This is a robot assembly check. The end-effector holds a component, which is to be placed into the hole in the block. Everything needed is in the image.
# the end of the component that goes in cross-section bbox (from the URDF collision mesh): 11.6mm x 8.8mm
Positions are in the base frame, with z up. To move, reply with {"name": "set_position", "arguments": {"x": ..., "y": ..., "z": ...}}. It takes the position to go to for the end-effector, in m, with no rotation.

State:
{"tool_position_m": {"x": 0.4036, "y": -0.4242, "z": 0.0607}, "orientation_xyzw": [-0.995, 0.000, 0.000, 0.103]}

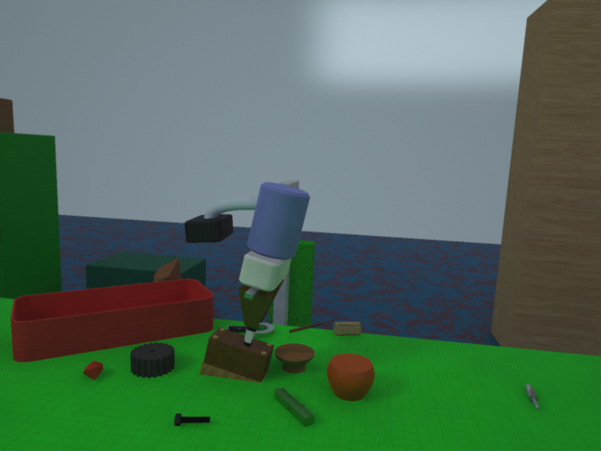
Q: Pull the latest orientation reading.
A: [-0.995, 0.000, 0.000, 0.103]
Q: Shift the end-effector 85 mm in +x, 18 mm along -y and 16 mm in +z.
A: {"name": "set_position", "arguments": {"x": 0.4886, "y": -0.4422, "z": 0.0767}}
